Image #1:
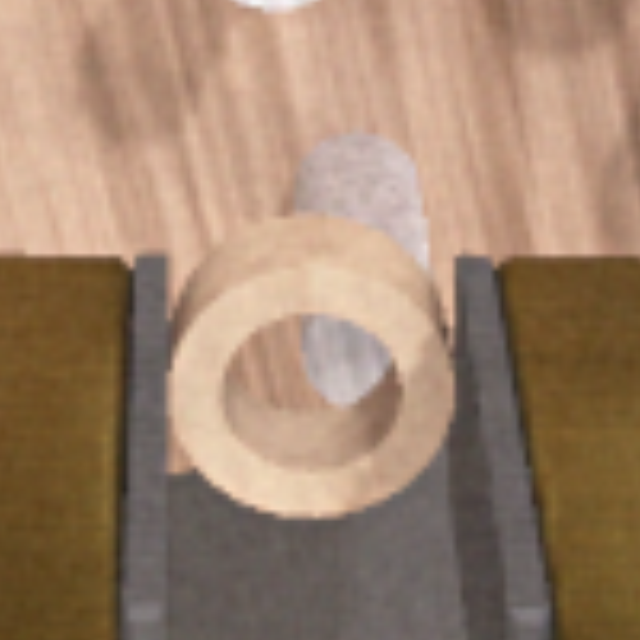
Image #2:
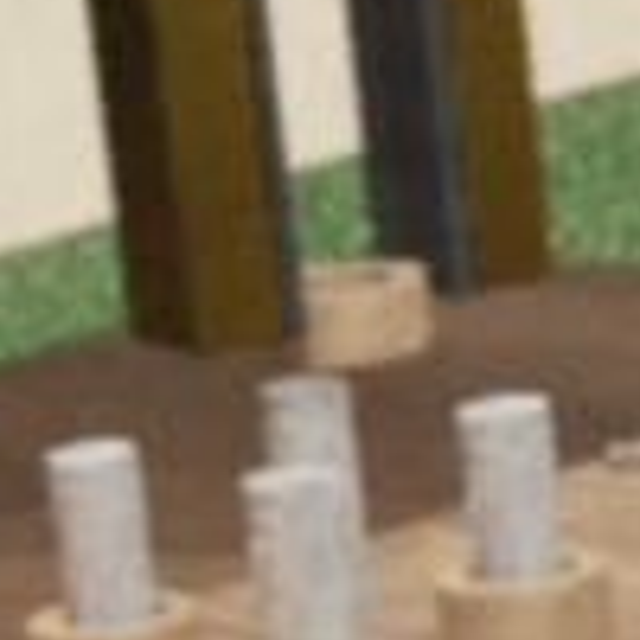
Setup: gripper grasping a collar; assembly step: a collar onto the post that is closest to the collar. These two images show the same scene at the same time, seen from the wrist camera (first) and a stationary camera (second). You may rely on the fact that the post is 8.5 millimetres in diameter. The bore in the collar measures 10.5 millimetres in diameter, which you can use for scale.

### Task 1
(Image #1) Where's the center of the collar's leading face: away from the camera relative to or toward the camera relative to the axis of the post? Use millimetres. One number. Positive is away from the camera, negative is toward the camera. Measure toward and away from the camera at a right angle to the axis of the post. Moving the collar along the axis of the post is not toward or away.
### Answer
-3
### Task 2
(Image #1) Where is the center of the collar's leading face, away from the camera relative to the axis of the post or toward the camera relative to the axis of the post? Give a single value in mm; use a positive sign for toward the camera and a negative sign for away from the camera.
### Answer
3
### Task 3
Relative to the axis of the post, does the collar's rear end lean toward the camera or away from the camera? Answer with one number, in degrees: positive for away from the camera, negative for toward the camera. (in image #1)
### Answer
0
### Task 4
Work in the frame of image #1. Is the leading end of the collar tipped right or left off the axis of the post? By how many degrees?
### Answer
0 degrees
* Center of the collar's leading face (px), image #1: (308, 336)
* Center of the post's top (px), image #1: (371, 353)
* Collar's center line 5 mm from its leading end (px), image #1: (310, 377)
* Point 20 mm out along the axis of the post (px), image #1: (388, 524)
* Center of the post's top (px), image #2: (303, 386)
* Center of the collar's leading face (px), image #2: (348, 351)
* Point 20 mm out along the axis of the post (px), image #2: (277, 183)
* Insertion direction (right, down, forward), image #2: [0.12, 0.94, 0.31]
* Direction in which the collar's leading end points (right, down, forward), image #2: [0.12, 0.94, 0.31]
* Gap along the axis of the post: 3 mm
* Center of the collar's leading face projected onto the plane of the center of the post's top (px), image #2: (352, 381)
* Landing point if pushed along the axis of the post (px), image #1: (306, 313)
